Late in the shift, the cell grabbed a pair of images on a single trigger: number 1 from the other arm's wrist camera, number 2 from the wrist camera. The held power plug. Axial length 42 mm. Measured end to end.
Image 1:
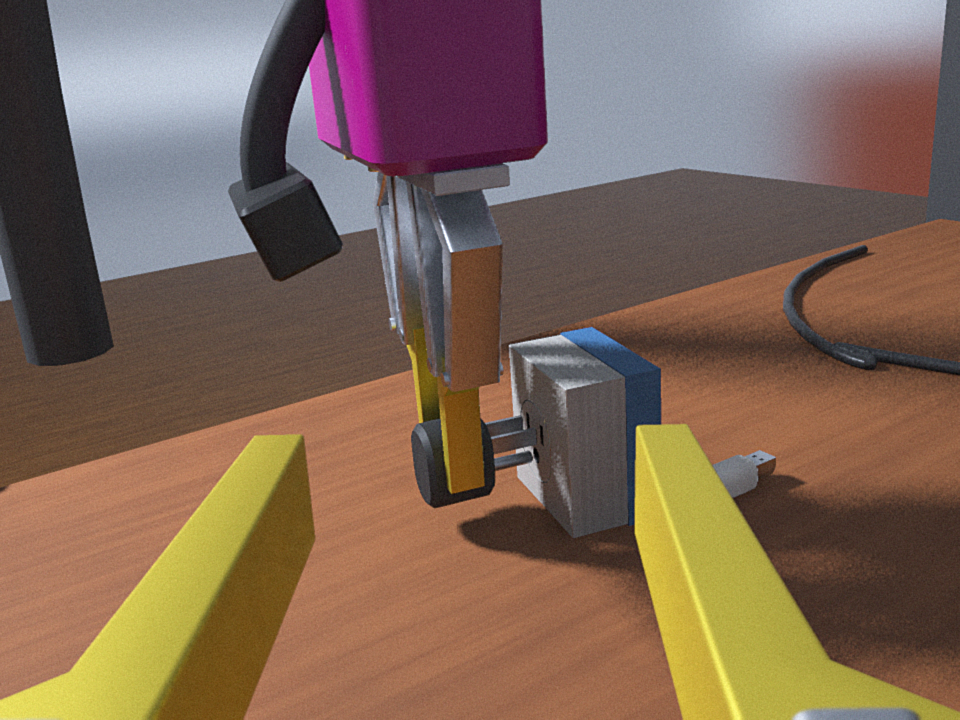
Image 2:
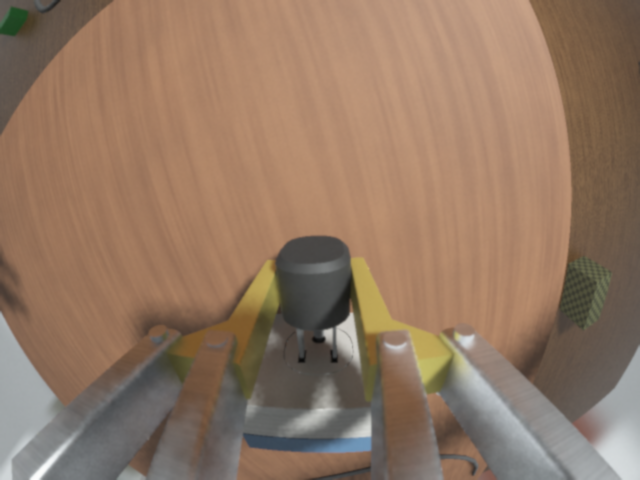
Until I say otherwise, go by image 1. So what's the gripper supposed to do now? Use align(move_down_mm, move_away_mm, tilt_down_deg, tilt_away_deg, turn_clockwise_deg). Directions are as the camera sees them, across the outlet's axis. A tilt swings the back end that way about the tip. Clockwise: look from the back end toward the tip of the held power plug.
align(0.1, -0.3, 0, 0, 0)
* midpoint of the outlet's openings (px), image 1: [535, 441]
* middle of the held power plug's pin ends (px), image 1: [530, 442]
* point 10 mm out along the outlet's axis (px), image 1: [510, 446]
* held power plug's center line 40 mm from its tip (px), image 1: [427, 465]
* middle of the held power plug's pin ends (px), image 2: [318, 344]
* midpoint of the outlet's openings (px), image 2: [318, 347]
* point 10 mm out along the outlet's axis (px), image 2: [317, 329]
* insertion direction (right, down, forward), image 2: [0.04, 0.95, 0.32]
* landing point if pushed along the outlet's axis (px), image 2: [319, 347]
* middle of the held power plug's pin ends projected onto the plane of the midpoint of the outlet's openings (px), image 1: [535, 440]
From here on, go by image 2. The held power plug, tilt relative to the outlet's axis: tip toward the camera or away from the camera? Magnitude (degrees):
toward, 0.1°
